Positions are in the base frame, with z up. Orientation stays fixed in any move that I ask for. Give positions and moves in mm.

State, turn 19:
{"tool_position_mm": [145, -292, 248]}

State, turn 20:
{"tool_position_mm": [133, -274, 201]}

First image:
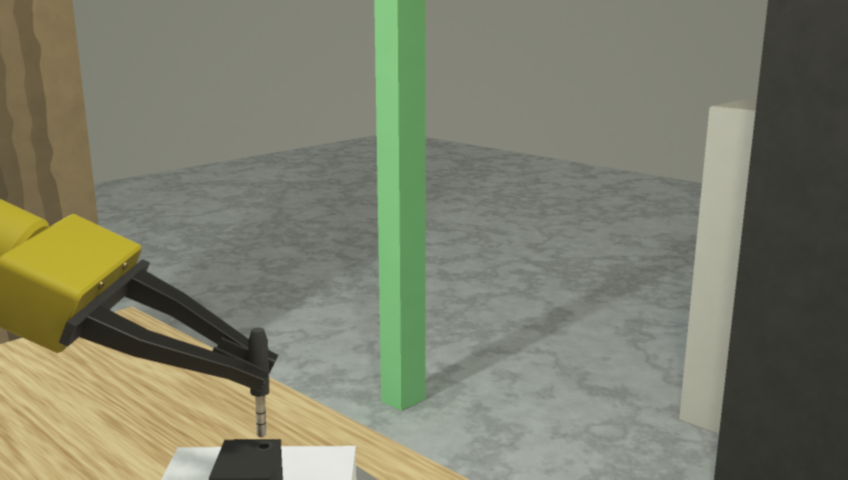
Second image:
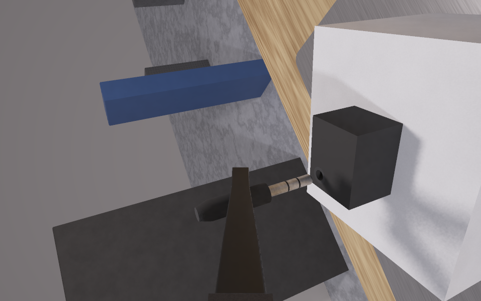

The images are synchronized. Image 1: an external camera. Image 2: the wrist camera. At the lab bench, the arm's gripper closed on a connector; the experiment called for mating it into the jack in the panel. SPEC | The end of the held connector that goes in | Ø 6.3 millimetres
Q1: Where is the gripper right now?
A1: [133, -274, 201]
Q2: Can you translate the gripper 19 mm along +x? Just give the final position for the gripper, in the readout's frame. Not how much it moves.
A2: [152, -274, 201]
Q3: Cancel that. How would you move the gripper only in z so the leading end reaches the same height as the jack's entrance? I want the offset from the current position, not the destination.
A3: [0, 0, -8]
